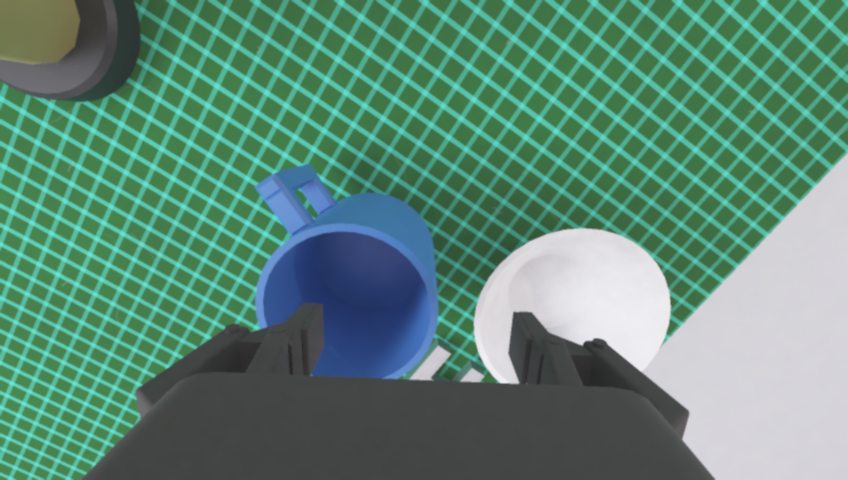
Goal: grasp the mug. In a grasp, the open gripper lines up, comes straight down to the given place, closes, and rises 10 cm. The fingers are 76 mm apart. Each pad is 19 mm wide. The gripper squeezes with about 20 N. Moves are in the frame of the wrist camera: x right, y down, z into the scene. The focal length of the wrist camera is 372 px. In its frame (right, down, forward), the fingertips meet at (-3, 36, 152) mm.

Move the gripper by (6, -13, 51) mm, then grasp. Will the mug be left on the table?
No

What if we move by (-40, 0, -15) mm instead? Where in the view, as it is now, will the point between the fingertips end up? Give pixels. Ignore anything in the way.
(307, 338)

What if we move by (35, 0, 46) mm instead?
(484, 308)

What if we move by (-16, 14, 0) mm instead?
(376, 364)

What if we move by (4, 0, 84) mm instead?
(425, 297)

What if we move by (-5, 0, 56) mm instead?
(409, 304)

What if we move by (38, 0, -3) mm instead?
(512, 330)

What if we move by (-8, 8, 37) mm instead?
(402, 327)

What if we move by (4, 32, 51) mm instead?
(426, 364)
